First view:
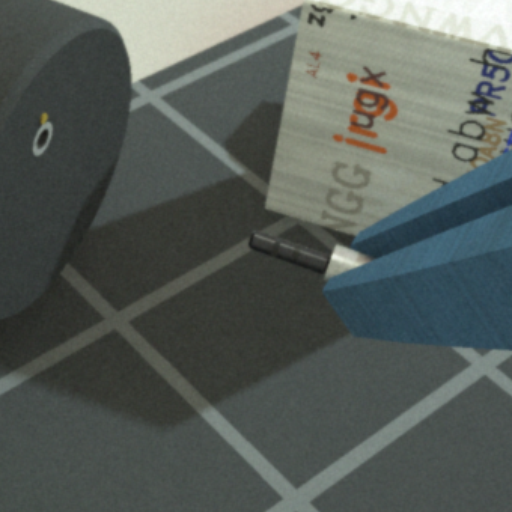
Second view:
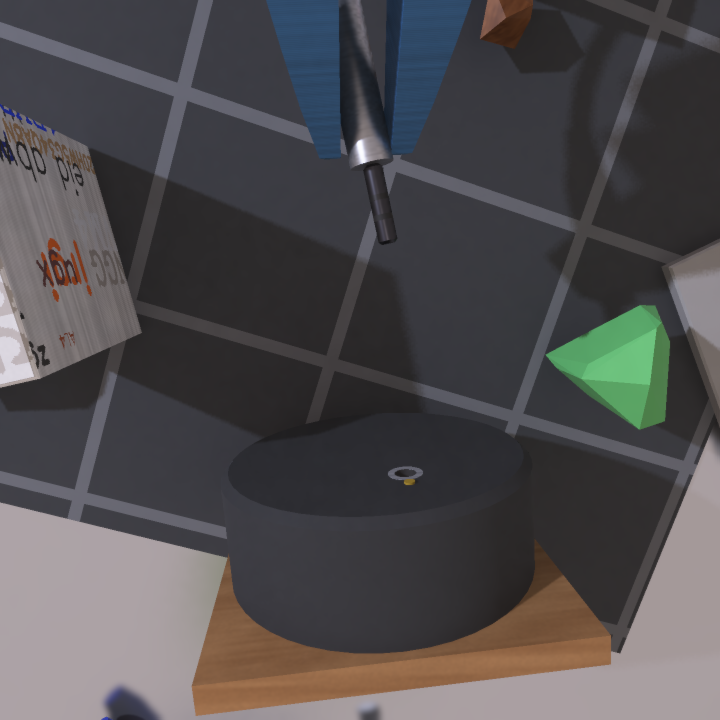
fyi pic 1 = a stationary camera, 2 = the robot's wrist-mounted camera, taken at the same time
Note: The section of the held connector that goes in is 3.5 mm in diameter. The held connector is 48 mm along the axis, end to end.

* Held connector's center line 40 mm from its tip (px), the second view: (339, 11)
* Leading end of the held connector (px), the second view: (388, 243)

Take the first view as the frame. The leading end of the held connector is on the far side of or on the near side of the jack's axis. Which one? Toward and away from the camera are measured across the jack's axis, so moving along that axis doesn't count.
Far side

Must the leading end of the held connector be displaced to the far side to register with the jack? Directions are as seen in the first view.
No
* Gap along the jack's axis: 43 mm
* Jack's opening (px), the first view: (42, 138)
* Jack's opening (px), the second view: (405, 473)
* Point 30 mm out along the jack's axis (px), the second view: (395, 314)

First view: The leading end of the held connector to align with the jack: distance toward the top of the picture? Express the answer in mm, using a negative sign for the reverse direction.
2

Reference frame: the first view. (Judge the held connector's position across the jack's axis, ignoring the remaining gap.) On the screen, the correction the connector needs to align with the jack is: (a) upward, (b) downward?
(a) upward
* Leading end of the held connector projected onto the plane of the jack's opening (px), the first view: (42, 149)
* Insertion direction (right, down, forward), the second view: [0.07, 0.98, 0.17]
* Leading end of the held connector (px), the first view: (250, 238)
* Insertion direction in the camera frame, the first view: [-0.85, -0.37, 0.36]

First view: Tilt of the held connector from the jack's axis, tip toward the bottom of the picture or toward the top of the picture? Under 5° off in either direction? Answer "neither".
neither

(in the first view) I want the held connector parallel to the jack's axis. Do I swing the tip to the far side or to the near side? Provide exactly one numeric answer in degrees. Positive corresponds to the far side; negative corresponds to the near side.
8

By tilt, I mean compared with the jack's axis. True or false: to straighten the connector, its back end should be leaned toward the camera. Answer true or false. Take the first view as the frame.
true
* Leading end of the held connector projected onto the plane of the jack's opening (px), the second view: (402, 468)
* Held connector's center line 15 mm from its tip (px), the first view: (334, 267)

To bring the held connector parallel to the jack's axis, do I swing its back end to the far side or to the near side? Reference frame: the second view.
Near side
